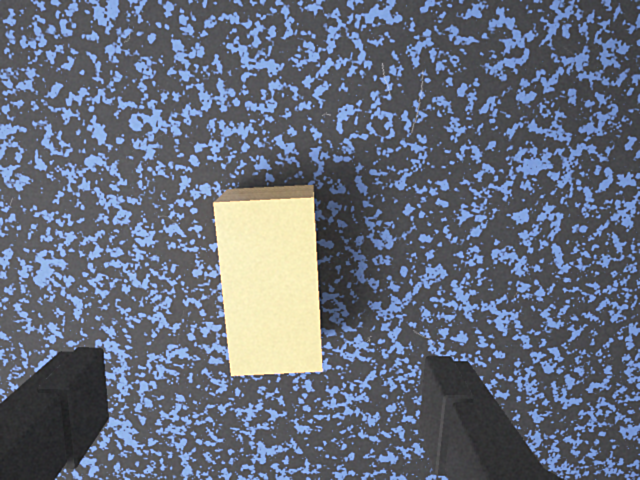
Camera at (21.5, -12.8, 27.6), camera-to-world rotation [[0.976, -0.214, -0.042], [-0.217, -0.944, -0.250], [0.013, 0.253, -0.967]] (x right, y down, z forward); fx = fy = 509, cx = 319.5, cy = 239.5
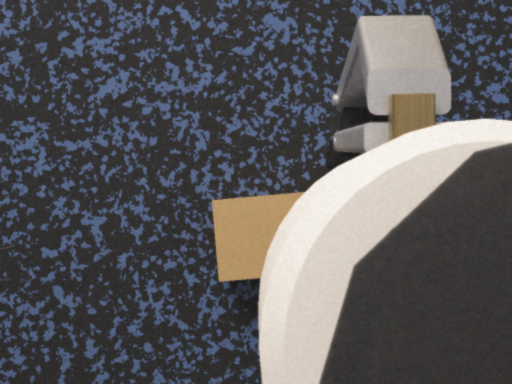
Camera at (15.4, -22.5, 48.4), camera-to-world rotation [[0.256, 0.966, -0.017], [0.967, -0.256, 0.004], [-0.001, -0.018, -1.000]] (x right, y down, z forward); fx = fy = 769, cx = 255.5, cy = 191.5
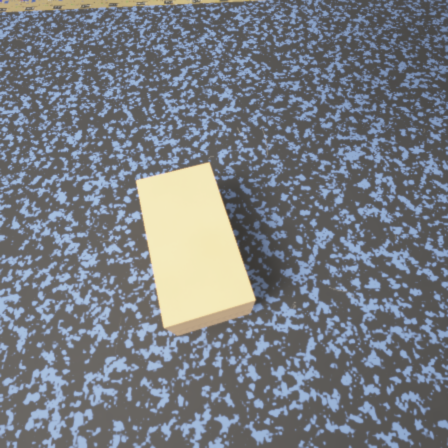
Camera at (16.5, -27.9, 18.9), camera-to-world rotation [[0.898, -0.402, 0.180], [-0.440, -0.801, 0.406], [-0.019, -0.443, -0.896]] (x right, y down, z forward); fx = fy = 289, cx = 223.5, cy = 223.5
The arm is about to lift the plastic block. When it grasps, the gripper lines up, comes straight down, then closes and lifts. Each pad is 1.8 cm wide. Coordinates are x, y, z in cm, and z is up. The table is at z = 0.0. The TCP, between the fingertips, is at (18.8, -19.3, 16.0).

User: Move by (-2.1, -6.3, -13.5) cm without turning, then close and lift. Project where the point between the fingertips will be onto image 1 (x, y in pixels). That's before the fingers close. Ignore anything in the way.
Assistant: (279, 362)

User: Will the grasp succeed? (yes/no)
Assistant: yes

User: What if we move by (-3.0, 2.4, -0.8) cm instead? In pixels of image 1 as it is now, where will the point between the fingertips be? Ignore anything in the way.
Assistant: (133, 314)

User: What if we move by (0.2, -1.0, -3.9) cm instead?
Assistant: (289, 350)

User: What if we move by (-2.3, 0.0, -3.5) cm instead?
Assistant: (206, 344)

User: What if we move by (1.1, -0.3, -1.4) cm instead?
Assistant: (310, 362)

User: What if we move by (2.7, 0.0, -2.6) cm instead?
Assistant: (360, 323)

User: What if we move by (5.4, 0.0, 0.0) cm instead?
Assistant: (476, 344)
